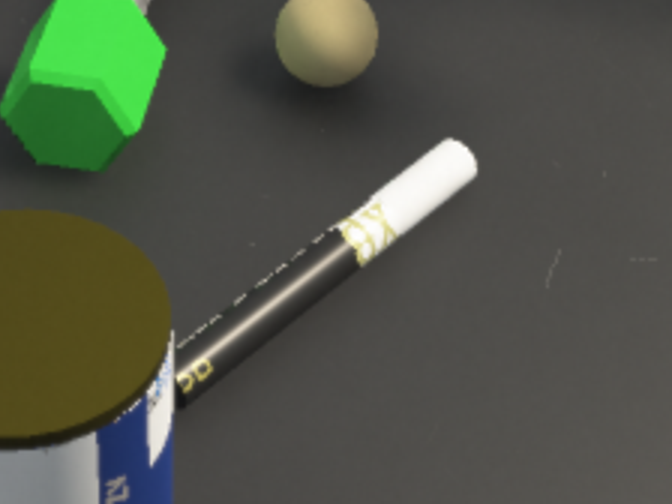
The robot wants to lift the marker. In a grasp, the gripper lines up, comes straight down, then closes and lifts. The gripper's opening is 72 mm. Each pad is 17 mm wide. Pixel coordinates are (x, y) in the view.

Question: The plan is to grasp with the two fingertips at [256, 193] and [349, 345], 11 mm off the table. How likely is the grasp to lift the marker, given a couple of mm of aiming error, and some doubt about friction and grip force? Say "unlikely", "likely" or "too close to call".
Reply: too close to call
